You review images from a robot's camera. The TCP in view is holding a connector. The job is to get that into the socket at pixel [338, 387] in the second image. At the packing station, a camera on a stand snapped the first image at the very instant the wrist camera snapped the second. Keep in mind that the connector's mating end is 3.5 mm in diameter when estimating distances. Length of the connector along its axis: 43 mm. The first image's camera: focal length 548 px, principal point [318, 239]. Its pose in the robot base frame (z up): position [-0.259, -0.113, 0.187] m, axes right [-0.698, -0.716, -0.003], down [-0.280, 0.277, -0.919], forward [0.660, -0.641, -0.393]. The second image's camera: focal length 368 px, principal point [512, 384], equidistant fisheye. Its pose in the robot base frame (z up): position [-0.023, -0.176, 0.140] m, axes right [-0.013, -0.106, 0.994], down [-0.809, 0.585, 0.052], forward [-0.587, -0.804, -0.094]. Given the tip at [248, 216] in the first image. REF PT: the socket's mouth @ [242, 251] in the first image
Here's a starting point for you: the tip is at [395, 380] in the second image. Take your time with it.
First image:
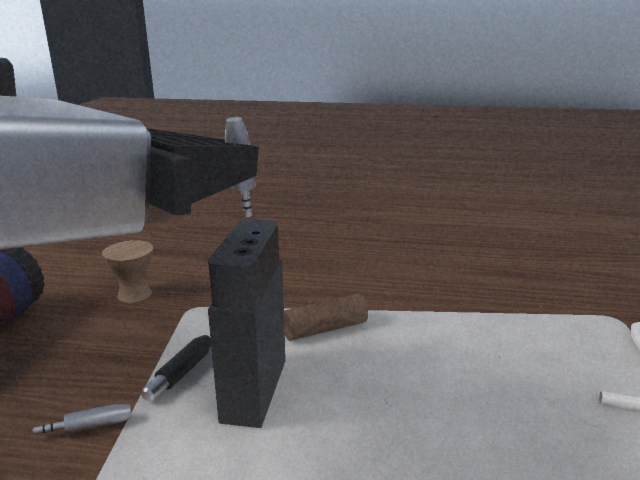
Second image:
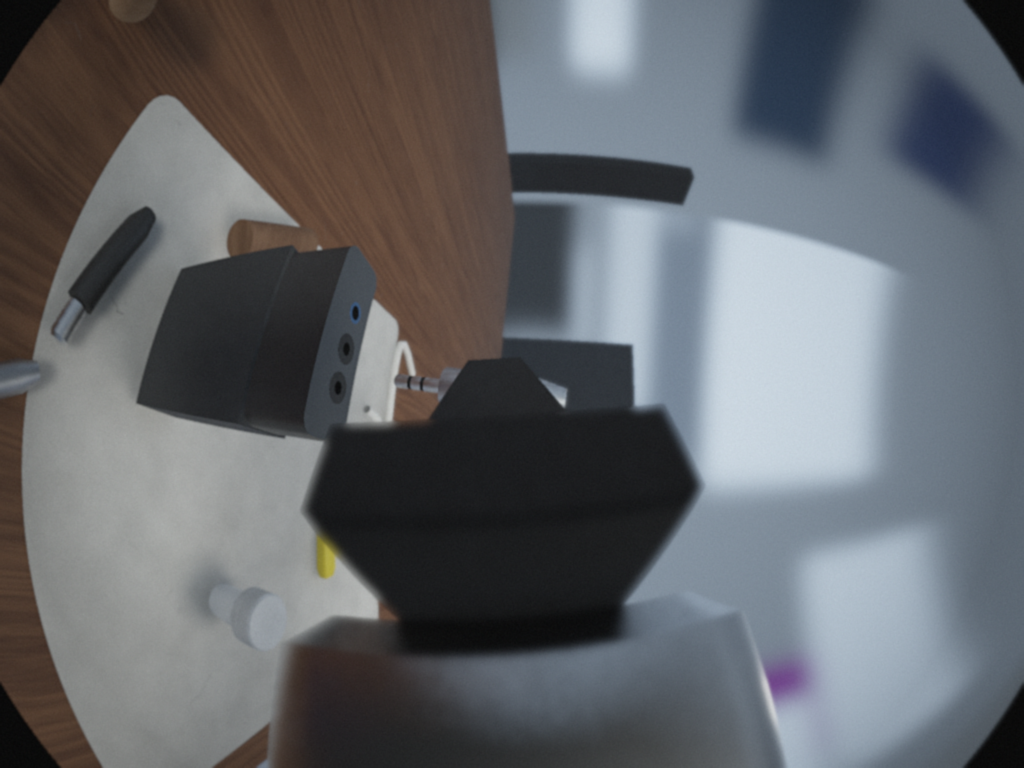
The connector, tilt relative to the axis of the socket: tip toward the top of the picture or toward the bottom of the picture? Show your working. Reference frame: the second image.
Tip at [395, 380]
30 mm back along its center line: [509, 395]
If it were straight, that would be at [511, 386]
The difference has a component of 8.9 px toward the bottom of the picture
At about 4.2 px/mm, that's 8.9 / 4.2 = 2.1 mm
Its back end leans asin(2.1 / 30) = 4° that way, so its tip points toward the top of the picture
Answer: up
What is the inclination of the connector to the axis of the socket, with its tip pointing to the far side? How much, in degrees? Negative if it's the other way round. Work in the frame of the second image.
5
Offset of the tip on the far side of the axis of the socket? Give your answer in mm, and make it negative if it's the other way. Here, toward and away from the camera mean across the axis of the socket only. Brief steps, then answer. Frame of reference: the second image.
The second image: tip at [395, 380], socket at [338, 387]
The first image: tip at [248, 216], socket at [242, 251]
Let g be the gap along the axis, d the offset away from the second image's camera, and s the offset downward in the second image
s ≈ -2.9 mm
In the second image it looks 14.9 mm out along the axis: 0.84 g + 0.54 d + 0.01 s = 14.9
In the first image it looks 3.5 mm across the axis (right is positive): 1.0 d - 0.03 s = 3.5
Solving: g = 15.6 mm, d = 3.4 mm
Answer: 3.4
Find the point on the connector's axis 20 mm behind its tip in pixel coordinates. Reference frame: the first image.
[242, 173]
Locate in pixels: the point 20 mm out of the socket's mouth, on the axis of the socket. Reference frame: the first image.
[240, 209]
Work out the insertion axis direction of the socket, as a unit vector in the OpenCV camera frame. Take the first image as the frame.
[0.00, 0.92, 0.39]
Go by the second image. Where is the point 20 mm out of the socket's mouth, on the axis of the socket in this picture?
[406, 392]
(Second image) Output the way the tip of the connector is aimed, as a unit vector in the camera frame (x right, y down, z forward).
[-0.98, -0.12, 0.18]
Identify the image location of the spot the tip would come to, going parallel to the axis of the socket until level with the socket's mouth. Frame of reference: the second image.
[345, 377]
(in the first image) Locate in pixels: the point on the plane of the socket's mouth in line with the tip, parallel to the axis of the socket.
[250, 248]
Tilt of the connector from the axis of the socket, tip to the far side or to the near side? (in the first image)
far side
